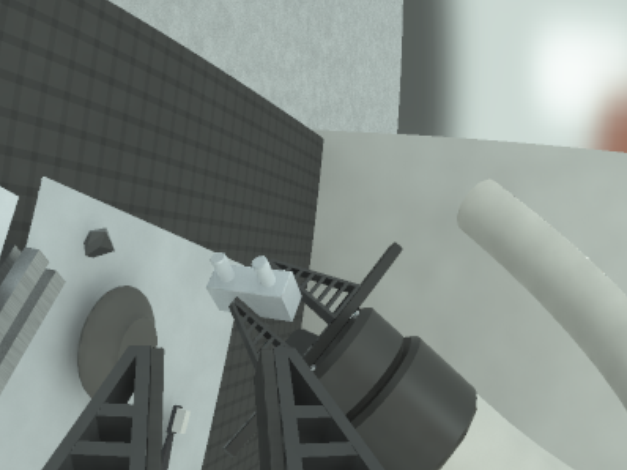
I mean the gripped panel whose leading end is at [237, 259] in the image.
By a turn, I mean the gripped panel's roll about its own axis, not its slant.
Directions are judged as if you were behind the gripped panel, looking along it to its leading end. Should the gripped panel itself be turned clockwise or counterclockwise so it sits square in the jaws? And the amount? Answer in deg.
20° counterclockwise
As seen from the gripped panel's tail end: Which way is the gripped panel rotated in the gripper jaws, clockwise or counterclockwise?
Clockwise
